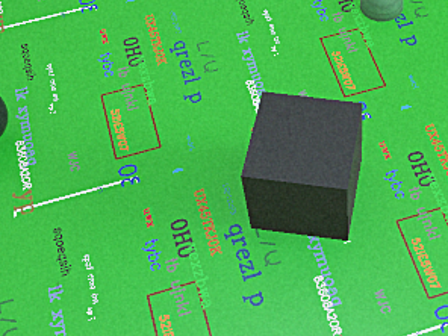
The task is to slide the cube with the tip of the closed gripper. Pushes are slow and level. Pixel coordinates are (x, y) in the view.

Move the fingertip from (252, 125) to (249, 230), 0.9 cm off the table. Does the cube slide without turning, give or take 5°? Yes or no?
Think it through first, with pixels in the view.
In the view, it goes mostly down.
The center of mass is at (305, 166). Projected to the push's height, it's at (307, 185).
The push's line passes left of the center of mass.
Pushing down, left of the center of mass, turns it counterclockwise.
Answer: No
